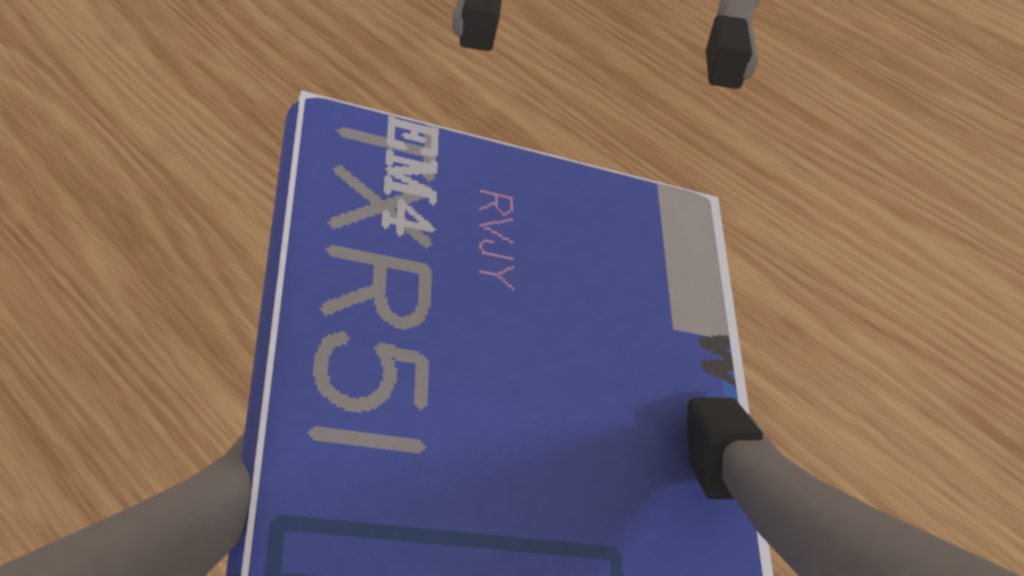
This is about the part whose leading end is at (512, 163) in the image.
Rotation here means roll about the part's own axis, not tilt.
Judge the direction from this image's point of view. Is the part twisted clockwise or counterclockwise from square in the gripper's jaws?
Clockwise

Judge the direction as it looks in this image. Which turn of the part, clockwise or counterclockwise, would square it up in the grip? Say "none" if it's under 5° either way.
Counterclockwise
